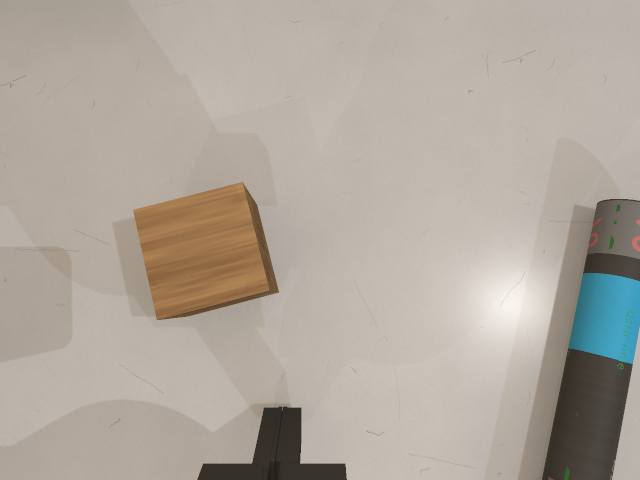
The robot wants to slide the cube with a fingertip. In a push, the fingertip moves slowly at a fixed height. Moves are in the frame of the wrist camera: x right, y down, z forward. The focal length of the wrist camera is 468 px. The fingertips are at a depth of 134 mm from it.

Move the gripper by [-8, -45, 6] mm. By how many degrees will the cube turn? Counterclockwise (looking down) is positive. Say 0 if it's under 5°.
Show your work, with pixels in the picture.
The push goes from [283, 422] to [256, 262].
In the picture, it goes mostly up.
The center of mass is at [213, 255]. Projected to the push's height, it's at [220, 258].
The push's line passes right of the center of mass.
Pushing up, right of the center of mass, turns it counterclockwise.
Answer: 26

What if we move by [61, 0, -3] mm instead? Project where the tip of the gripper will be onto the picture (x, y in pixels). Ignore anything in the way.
[500, 425]
